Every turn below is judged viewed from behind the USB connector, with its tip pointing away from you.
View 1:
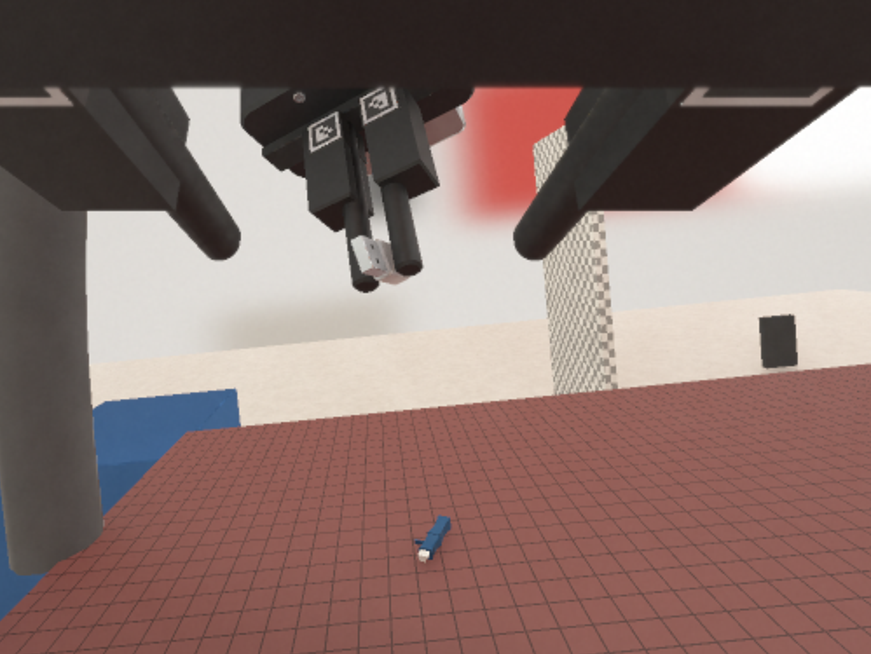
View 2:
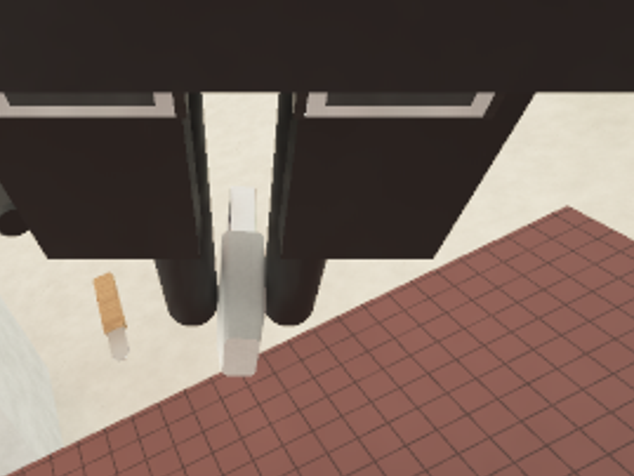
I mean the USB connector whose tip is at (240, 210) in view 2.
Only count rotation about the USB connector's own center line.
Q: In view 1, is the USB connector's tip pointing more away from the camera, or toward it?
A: Toward
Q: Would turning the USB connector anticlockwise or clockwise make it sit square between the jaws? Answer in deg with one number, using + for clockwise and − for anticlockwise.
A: -5
